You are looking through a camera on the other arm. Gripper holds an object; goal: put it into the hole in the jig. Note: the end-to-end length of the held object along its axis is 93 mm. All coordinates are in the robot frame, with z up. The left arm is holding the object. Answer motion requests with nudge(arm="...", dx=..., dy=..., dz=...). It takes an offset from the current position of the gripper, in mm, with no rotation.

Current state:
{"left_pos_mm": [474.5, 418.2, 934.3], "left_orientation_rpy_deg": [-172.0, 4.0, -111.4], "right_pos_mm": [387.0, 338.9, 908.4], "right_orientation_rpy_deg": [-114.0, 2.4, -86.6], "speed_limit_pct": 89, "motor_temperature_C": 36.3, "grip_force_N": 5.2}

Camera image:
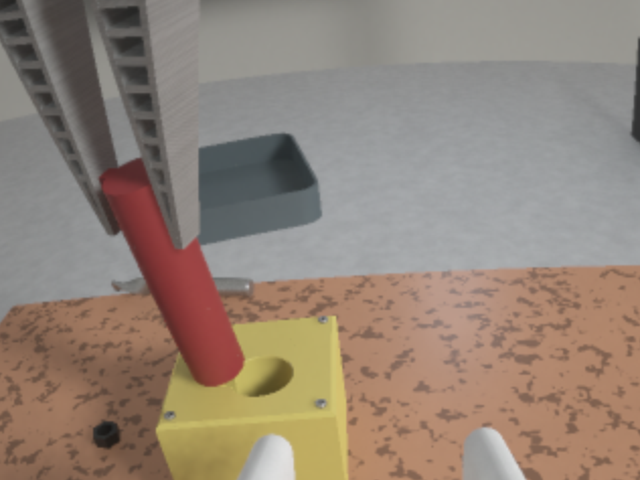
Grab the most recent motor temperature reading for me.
36.3 C
